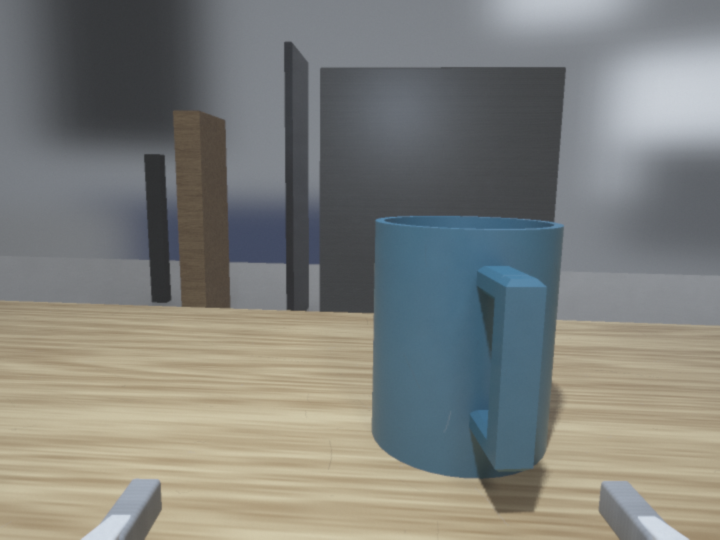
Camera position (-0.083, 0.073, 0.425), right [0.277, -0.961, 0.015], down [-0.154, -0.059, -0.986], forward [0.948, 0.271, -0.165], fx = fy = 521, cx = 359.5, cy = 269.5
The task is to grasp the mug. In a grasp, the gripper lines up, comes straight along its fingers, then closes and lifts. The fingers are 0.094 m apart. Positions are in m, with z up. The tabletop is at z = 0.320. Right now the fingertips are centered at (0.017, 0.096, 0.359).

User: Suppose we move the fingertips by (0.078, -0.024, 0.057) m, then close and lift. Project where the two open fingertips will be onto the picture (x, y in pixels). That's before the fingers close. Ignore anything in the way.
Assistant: (368, 213) and (654, 216)

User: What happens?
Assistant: The fingers miss it, and close on air.
